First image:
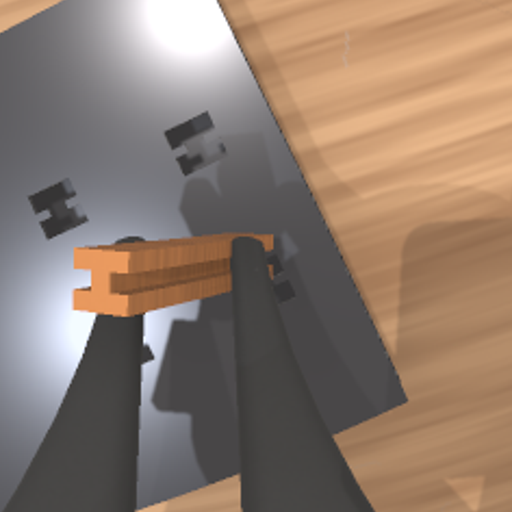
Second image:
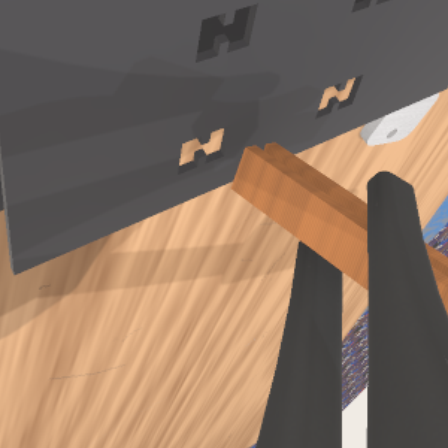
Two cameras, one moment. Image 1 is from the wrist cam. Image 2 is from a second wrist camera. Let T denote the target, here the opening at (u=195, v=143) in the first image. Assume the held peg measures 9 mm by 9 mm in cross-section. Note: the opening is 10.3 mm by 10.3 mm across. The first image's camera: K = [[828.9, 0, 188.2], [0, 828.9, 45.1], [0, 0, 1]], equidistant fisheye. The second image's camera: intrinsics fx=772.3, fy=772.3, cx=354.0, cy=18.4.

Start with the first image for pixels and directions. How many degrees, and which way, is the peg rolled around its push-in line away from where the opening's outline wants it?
26° clockwise.
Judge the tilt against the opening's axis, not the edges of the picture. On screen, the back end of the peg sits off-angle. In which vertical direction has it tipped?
Up
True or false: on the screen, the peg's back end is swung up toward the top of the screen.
True
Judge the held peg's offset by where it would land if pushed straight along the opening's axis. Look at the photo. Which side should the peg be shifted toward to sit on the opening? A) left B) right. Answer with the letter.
A
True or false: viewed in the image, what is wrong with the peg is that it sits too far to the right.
True
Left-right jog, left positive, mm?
12.0 mm
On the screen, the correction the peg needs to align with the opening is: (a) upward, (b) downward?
(a) upward
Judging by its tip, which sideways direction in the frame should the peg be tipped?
Left
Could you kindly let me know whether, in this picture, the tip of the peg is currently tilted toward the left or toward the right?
The tip is tilted toward the right.
